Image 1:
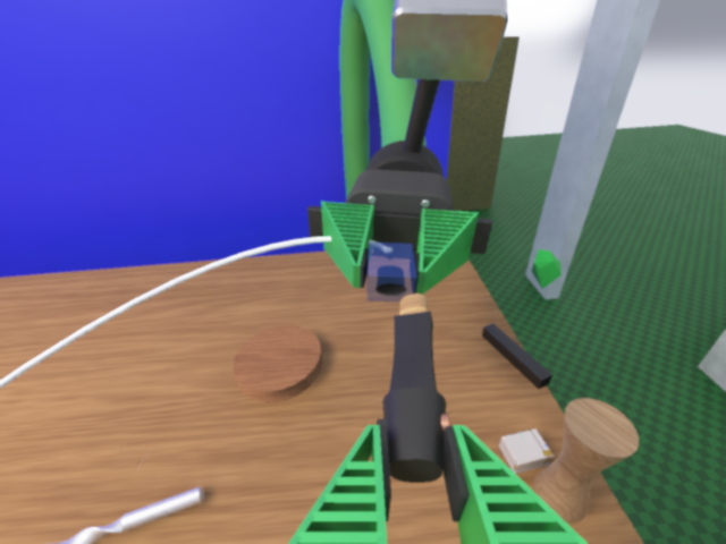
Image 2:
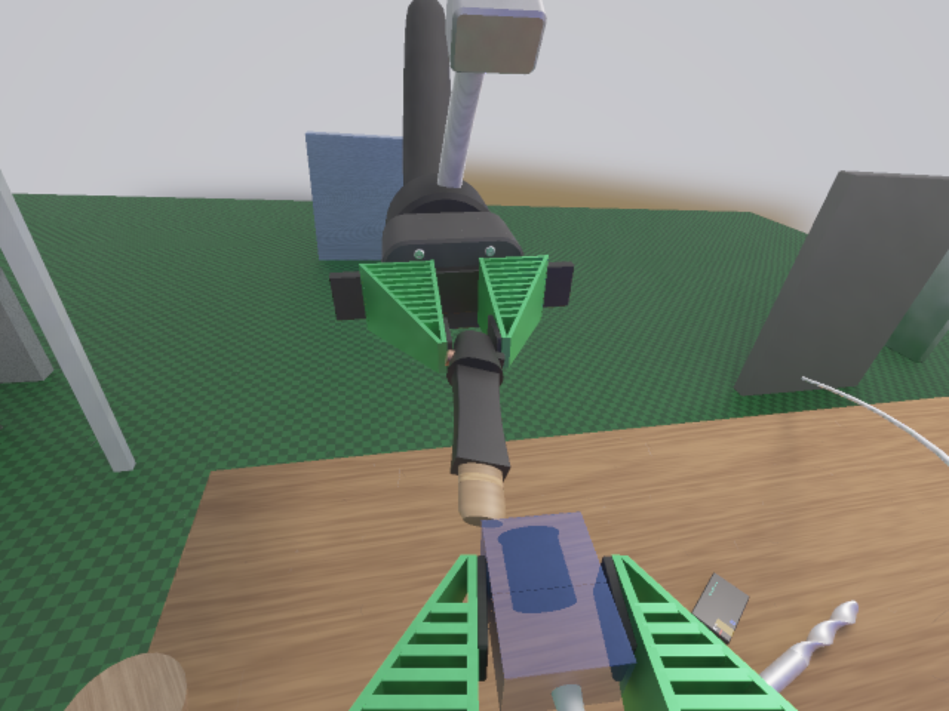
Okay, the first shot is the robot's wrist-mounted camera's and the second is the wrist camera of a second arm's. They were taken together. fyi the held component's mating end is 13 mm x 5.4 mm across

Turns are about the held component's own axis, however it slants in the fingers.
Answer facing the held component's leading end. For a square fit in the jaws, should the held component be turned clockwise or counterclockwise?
counterclockwise
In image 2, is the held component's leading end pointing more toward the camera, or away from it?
toward
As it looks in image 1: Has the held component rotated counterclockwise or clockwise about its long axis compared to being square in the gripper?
counterclockwise
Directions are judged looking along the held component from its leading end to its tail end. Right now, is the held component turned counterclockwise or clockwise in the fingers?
clockwise
